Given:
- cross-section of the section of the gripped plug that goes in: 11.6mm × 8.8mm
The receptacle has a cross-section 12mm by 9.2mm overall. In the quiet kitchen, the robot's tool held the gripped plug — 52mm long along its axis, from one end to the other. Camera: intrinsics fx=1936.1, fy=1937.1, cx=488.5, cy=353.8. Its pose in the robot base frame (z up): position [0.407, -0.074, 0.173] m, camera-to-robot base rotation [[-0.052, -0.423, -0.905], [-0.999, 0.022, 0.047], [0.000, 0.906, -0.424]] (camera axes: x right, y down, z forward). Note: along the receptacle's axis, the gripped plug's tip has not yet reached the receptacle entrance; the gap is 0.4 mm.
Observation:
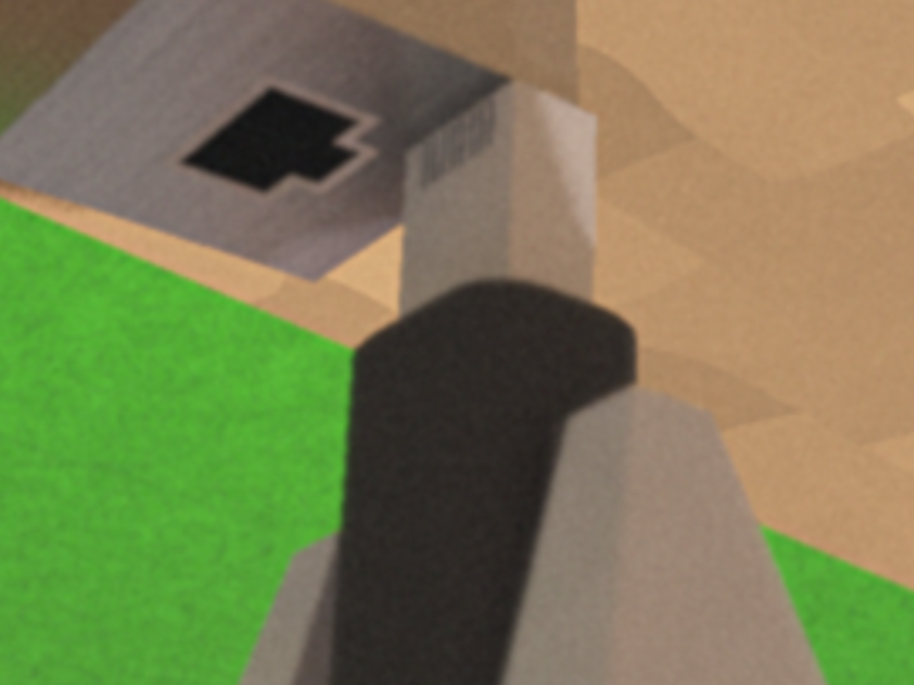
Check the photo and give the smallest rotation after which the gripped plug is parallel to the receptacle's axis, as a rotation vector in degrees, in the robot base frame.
[2, 0, 0]
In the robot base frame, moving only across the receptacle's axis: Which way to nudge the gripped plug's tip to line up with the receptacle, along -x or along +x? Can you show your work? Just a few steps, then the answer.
Move right ≈ -15.2 mm, along [-0.12, -0.99, 0.00]
Move to the far side ≈ 2.9 mm, along [-0.99, 0.12, 0.00]
x: -15.2 × -0.12 + 2.9 × -0.99 = -1.0 mm
=> -x
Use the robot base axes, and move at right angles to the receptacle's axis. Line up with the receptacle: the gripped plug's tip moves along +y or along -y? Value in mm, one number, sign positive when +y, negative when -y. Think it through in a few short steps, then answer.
Move right ≈ -15.2 mm, along [-0.12, -0.99, 0.00]
Move to the far side ≈ 2.9 mm, along [-0.99, 0.12, 0.00]
y: -15.2 × -0.99 + 2.9 × 0.12 = 15.4 mm
=> +15.4
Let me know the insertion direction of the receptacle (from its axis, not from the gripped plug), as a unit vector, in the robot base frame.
[0.00, 0.00, -1.00]
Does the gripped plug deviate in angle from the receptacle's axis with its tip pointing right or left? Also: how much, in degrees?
2 degrees right
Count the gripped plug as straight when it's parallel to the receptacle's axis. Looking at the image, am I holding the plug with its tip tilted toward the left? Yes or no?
No
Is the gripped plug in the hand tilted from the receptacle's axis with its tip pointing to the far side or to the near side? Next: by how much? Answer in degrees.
1 degree to the near side
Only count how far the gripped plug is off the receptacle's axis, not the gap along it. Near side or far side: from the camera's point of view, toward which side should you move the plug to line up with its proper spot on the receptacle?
Far side
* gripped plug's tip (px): (500, 131)
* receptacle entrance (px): (268, 141)
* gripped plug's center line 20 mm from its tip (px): (489, 414)
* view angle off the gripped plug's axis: 59 degrees
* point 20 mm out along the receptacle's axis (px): (252, 420)
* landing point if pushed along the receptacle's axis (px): (500, 126)
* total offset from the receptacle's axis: 15.4 mm
